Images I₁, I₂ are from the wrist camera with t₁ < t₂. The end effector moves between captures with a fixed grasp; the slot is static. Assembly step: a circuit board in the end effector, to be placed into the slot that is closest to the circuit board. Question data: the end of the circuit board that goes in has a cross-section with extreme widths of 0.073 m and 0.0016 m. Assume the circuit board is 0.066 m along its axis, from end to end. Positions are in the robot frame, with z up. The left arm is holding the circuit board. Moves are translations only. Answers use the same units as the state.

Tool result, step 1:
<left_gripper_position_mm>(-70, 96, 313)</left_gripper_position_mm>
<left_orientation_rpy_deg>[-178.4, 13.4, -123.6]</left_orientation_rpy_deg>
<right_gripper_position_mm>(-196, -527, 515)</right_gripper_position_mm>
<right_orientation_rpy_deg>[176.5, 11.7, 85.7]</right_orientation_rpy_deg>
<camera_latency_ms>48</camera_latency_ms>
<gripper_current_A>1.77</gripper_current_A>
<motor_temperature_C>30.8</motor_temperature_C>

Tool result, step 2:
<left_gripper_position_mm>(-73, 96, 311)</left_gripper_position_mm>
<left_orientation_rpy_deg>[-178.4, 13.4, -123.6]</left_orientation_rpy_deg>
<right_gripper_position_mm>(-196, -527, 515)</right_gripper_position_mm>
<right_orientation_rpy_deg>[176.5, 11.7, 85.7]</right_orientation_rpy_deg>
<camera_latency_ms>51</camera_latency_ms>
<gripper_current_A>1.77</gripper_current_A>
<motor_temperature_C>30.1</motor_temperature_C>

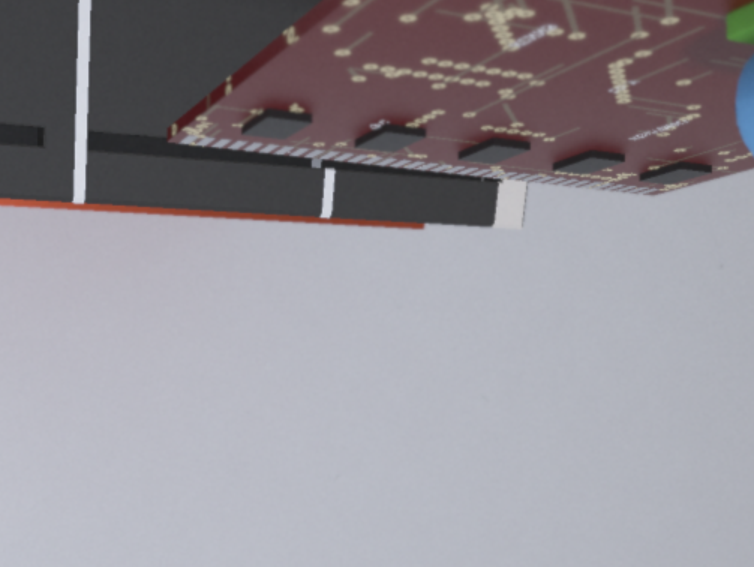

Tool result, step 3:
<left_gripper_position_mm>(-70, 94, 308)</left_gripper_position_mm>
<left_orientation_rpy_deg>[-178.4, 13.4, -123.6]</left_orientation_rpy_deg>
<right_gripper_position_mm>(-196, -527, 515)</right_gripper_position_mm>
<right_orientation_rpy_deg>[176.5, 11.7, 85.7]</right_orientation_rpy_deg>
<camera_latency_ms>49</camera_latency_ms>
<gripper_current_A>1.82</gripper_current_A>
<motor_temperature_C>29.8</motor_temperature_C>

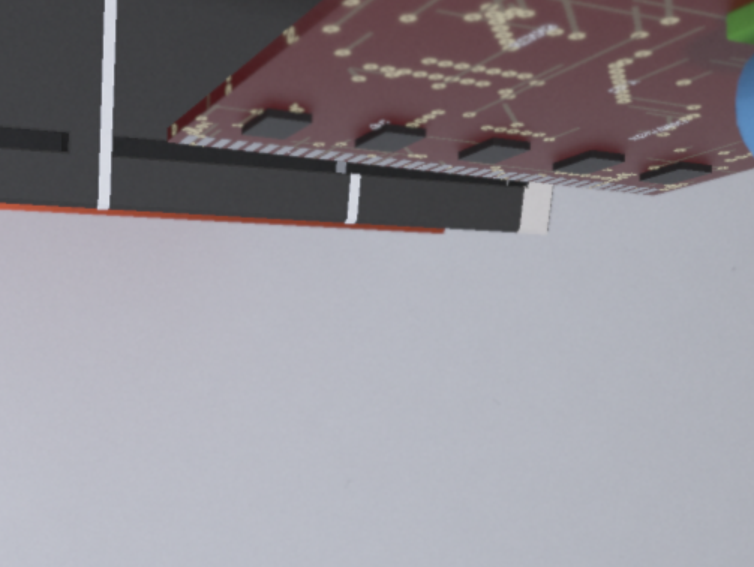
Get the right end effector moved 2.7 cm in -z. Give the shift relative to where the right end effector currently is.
(0, 0, -27)
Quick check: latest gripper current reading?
1.82 A
